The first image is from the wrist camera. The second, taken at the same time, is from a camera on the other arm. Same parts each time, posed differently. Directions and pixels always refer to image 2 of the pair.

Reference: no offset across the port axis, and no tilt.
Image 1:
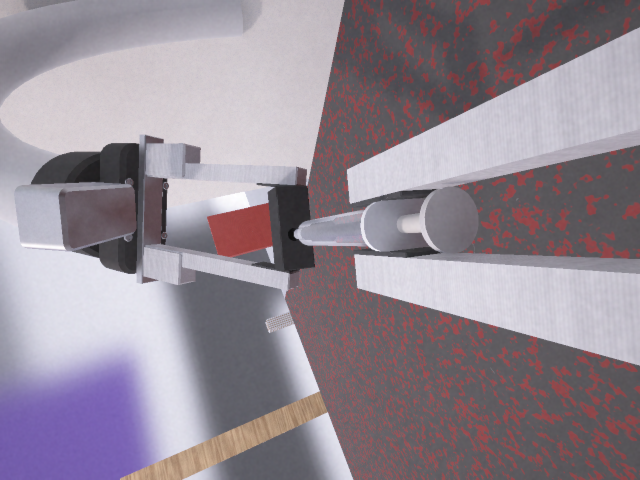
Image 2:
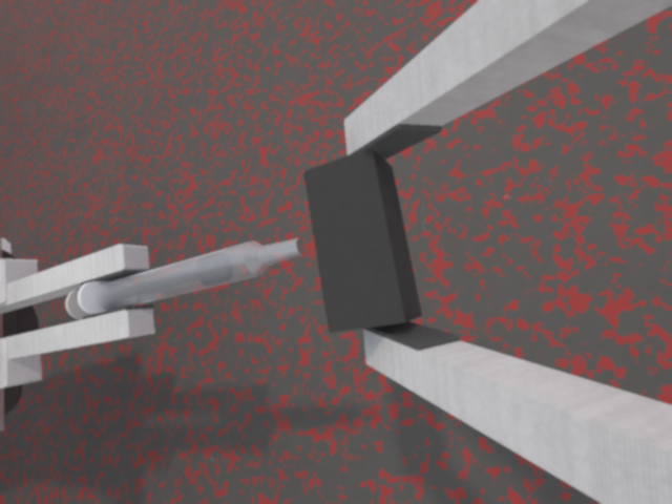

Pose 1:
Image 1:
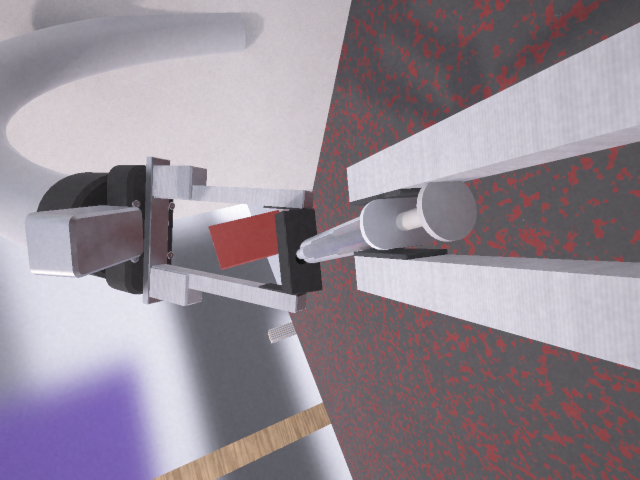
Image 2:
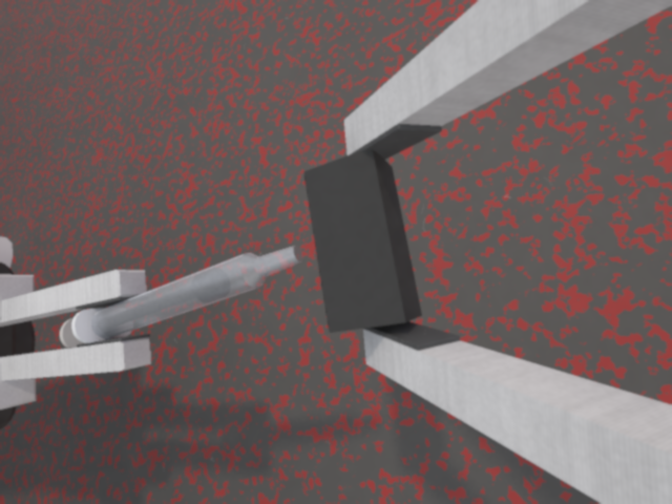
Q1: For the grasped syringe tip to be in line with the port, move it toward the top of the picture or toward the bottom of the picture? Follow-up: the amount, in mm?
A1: Up, 1.6 mm
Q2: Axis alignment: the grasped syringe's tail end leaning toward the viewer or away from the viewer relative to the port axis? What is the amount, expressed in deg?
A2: Toward, 1.3°
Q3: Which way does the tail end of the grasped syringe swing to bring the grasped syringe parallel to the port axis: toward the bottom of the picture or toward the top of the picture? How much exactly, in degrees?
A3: Up, 5.1°
